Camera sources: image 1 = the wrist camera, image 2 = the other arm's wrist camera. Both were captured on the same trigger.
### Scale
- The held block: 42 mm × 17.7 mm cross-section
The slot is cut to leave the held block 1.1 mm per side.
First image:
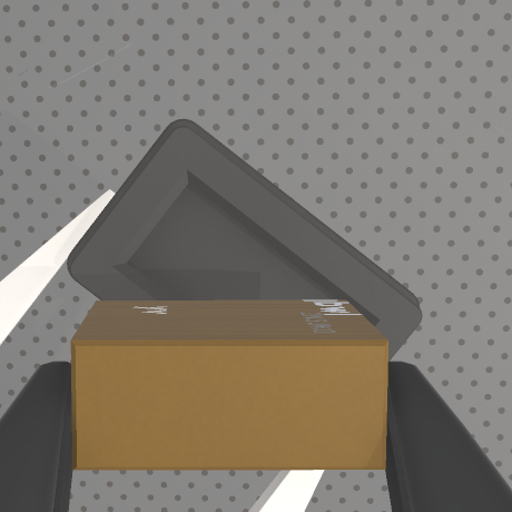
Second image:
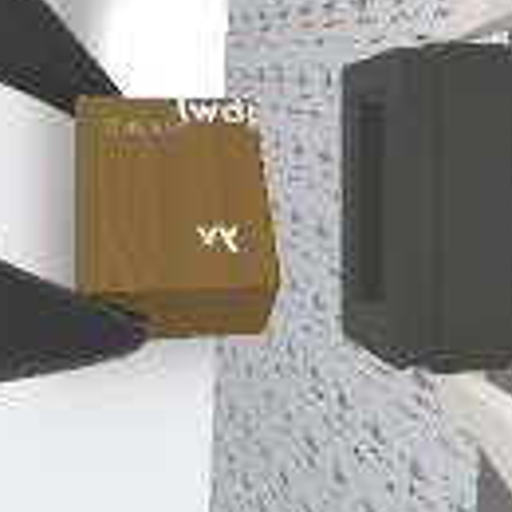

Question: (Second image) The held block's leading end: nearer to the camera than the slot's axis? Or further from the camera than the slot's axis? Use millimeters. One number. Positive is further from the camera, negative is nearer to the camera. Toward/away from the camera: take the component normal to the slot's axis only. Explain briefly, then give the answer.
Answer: Leading end at [259, 212], slot at [366, 204]
Gap along the axis ≈ 24.4 mm
Pushed straight in, it lands at [380, 210]
Its miss has a component of 13.2 px nearer to the camera
Scale that way ≈ 1.61 px/mm
Offset = 13.2 / 1.61 = 8.2 mm
Answer: -8.2
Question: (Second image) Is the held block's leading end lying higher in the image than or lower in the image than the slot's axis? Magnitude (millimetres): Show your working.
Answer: Leading end at [259, 212], slot at [366, 204]
Gap along the axis ≈ 24.4 mm
Pushed straight in, it lands at [380, 210]
Its miss has a component of 5.8 px toward the bottom of the picture
Scale that way ≈ 4.91 px/mm
Offset = 5.8 / 4.91 = 1.2 mm
Answer: 1.2 mm lower
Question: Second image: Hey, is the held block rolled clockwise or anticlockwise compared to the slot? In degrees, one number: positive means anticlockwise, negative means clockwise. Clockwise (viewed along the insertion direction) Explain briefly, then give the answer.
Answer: Across its leading end, its midline runs from [247, 130] to [273, 306]
Matched to the slot, that would run from [259, 106] to [259, 318]
So it's rolled about 38° anticlockwise
Answer: 38
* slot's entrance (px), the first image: [246, 293]
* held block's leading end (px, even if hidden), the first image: [221, 351]
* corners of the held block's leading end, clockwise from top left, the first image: [100, 303], [341, 303], [340, 398], [101, 398]
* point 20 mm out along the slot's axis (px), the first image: [253, 311]
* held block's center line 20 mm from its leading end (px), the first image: [225, 381]
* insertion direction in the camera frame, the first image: [0.00, -0.11, 0.99]
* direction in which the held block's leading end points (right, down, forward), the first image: [0.00, -0.10, 0.99]
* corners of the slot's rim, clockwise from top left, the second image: [352, 102], [383, 95], [383, 318], [352, 303]
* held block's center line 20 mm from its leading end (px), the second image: [152, 214]
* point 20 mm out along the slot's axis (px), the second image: [272, 206]
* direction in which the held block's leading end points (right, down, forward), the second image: [0.95, 0.00, 0.30]
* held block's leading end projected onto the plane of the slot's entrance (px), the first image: [217, 323]
